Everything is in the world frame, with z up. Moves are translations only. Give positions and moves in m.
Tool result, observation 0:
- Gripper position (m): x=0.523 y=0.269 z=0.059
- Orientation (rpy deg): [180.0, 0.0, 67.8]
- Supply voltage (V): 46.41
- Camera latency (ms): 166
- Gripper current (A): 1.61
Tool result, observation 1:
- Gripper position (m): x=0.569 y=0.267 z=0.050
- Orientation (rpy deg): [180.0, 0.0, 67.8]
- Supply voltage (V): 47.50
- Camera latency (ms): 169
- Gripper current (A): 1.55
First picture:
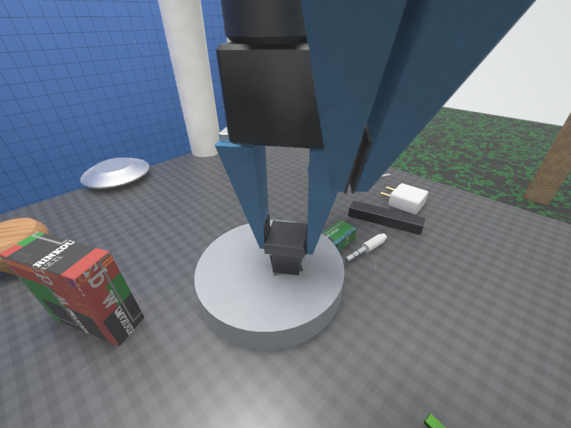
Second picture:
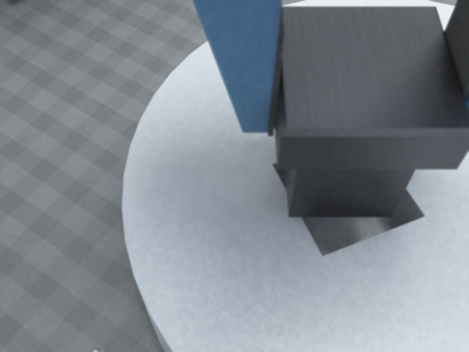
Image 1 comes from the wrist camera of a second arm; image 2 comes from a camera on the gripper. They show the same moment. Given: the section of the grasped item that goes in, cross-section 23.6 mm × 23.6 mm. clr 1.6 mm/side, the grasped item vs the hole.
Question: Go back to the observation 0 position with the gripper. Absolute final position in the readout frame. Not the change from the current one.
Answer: x=0.523 y=0.269 z=0.059
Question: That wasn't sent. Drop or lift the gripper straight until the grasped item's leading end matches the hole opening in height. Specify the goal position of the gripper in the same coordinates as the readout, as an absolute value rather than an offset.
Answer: x=0.569 y=0.267 z=0.048
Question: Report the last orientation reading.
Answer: [180.0, 0.0, 67.8]
